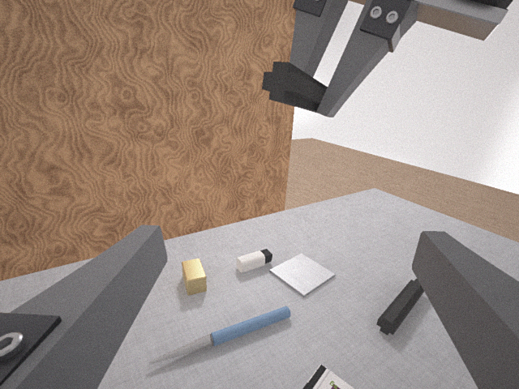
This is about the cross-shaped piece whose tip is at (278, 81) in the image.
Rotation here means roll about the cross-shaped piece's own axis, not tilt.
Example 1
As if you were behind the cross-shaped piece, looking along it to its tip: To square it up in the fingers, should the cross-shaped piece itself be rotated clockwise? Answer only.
no
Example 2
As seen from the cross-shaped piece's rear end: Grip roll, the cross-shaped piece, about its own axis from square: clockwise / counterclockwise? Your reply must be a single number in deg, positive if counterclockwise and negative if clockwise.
-17
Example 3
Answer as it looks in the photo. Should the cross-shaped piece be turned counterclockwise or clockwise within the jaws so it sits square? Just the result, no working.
clockwise
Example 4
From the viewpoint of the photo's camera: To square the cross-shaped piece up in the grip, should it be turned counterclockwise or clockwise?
clockwise
